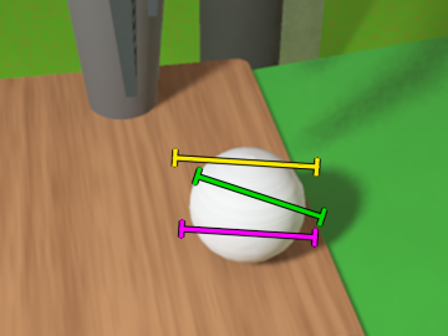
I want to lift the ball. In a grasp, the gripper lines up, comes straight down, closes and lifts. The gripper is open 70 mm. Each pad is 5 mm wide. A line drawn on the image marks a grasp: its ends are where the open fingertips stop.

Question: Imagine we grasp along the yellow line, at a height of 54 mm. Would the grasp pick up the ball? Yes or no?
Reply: No
